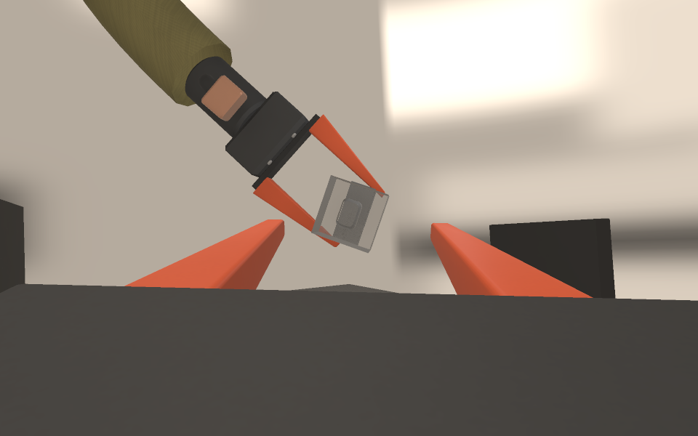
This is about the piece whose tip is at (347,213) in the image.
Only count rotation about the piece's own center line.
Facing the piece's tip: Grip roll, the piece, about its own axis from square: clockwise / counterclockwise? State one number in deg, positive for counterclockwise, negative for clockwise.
+23
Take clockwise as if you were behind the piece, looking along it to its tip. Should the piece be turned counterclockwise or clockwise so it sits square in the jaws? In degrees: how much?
Counterclockwise, 23°
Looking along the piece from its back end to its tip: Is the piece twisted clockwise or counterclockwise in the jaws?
Clockwise
